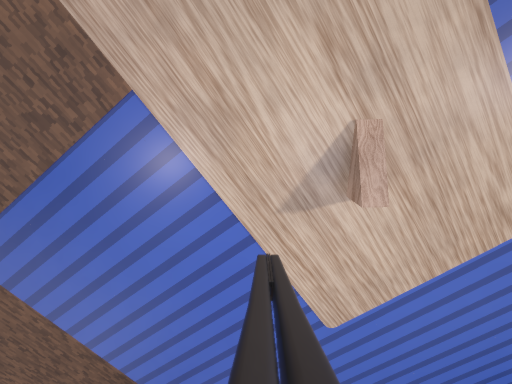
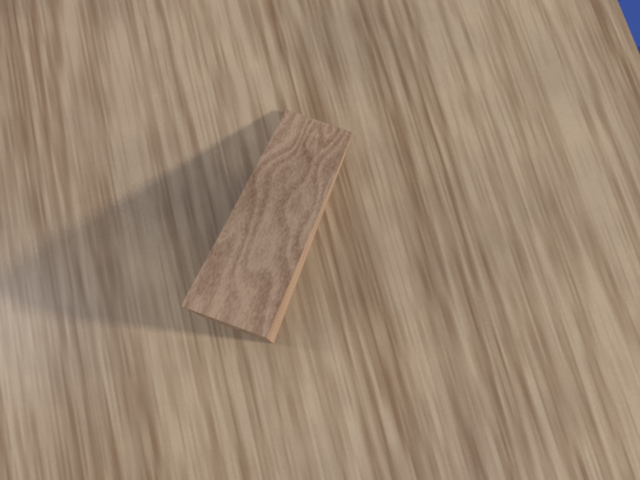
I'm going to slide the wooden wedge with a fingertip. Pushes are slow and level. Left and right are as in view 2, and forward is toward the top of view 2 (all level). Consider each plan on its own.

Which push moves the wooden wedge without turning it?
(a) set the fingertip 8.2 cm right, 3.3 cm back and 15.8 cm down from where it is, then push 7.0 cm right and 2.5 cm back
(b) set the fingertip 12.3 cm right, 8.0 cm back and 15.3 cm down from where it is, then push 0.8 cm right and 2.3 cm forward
(b)

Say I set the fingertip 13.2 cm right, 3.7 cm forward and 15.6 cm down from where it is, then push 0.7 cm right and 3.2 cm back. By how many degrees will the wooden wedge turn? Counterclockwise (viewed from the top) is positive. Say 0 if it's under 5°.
-12

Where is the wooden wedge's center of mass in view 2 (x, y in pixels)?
[266, 246]

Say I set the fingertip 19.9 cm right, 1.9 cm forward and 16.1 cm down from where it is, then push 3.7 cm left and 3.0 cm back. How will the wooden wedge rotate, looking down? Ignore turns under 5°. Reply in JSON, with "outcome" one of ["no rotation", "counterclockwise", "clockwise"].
{"outcome": "counterclockwise"}

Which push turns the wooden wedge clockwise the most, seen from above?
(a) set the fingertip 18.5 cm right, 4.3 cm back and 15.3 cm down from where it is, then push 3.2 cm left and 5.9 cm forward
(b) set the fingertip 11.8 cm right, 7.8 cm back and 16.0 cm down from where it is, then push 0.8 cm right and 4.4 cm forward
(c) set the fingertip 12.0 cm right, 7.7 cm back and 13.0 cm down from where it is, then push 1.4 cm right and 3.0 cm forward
(b)

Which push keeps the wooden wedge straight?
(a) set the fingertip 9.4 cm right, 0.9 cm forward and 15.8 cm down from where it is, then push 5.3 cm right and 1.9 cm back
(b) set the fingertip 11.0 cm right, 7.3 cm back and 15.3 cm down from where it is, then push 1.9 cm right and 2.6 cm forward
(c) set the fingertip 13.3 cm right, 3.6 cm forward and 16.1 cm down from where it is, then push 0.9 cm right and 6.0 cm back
(b)

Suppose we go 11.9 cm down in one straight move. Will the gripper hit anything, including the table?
No

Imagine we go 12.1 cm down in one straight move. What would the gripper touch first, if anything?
Nothing

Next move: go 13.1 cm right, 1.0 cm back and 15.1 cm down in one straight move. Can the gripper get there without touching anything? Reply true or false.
false
